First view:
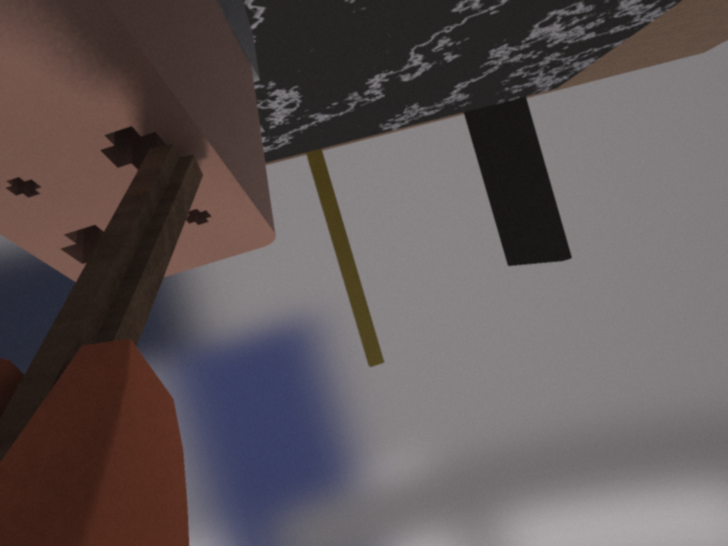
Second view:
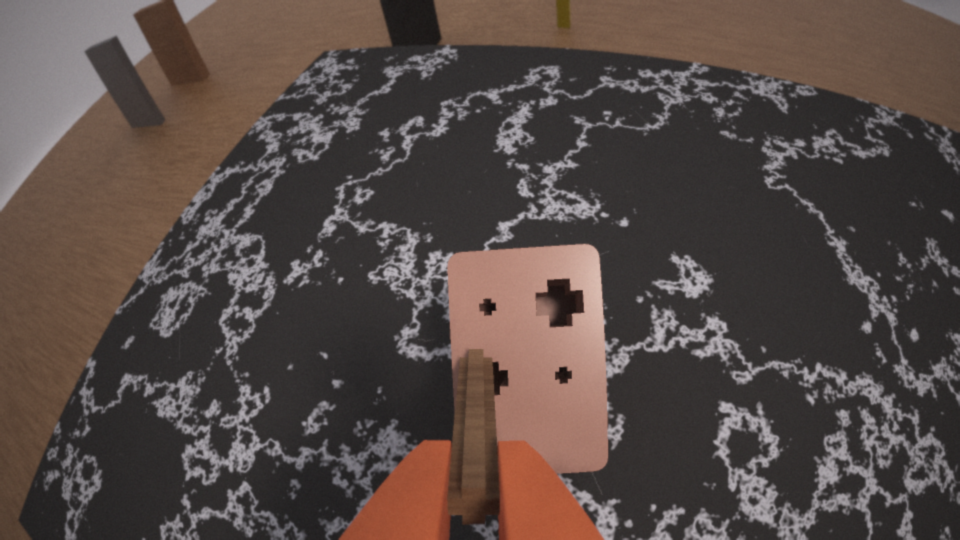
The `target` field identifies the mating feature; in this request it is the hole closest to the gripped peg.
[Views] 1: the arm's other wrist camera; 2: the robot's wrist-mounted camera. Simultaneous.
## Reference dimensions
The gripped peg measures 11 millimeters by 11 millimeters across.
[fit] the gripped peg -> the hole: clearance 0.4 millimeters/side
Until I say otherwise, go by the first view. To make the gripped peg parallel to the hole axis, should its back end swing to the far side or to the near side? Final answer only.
Far side

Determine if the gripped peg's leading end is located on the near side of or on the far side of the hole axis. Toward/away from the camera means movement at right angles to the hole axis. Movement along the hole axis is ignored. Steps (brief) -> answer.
Tip at [173, 169], hole at [136, 150]
Gap along the axis ≈ 2.3 mm
Pushed straight in, it lands at [172, 160]
Its miss has a component of 8.7 px to the far side
Scale that way ≈ 3.39 px/mm
Offset = 8.7 / 3.39 = 2.6 mm
So: Far side

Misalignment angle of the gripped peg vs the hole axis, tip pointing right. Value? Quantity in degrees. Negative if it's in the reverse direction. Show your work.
Tip at [173, 169]
30 mm back along its center line: [128, 265]
If it were straight, that would be at [178, 297]
The difference has a component of 49.1 px left
At about 6.19 px/mm, that's 49.1 / 6.19 = 7.9 mm
Its back end leans asin(7.9 / 30) = 15° that way, so its tip points right
So: +15
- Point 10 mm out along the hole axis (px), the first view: [135, 189]
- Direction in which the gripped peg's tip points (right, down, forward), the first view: [-0.01, -0.67, 0.74]
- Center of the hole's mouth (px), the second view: [491, 378]
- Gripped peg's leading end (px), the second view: [476, 363]
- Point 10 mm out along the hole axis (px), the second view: [488, 382]
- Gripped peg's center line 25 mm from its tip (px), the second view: [475, 399]
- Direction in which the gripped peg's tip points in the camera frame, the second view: [0.00, -0.24, 0.97]
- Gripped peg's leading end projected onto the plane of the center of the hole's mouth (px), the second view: [477, 363]
